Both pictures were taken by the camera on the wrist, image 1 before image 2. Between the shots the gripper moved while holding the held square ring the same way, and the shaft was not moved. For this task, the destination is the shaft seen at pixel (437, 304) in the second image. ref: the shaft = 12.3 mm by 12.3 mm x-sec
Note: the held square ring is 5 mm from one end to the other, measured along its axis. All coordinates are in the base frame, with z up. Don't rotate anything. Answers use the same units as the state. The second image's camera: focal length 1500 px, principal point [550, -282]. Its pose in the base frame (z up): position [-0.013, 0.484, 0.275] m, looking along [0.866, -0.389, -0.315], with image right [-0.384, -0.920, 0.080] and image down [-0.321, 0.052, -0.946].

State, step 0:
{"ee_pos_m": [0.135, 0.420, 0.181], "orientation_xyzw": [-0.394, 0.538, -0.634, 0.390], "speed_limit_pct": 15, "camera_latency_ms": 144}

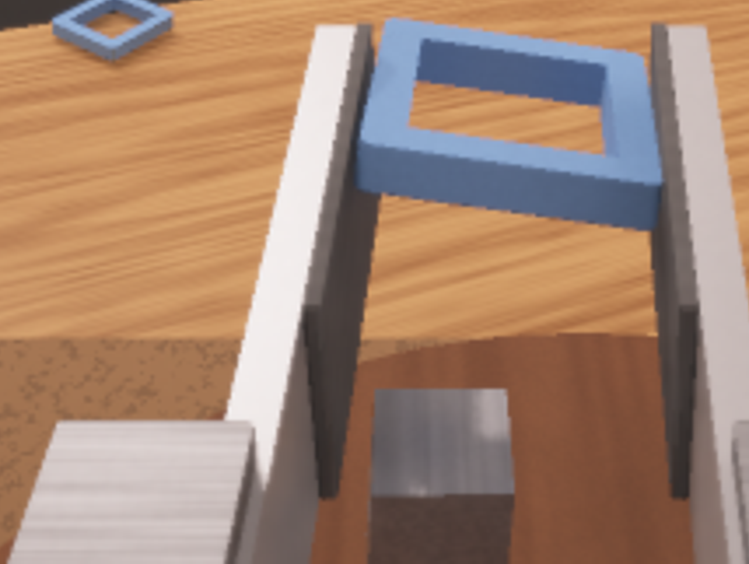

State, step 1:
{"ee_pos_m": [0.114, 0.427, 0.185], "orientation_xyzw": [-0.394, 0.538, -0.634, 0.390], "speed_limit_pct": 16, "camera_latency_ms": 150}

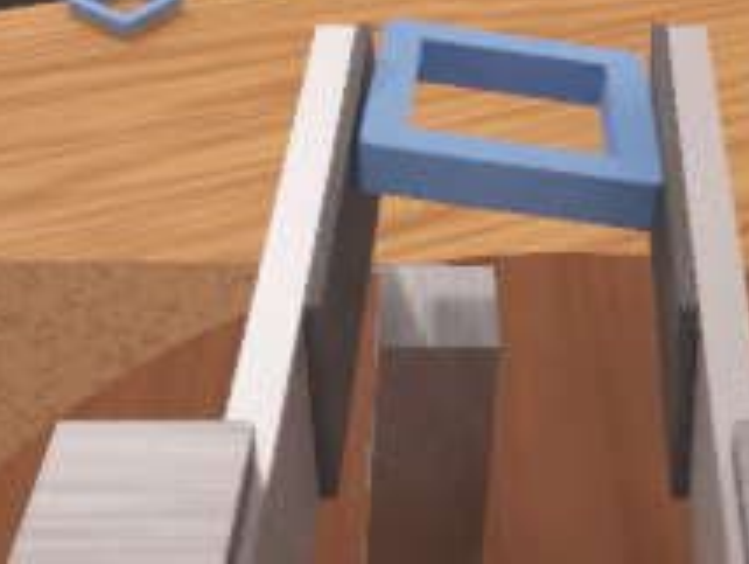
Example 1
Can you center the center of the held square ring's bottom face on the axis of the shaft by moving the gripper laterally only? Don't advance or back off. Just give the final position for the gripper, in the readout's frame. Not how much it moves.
[0.114, 0.433, 0.185]
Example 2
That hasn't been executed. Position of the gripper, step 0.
[0.135, 0.420, 0.181]
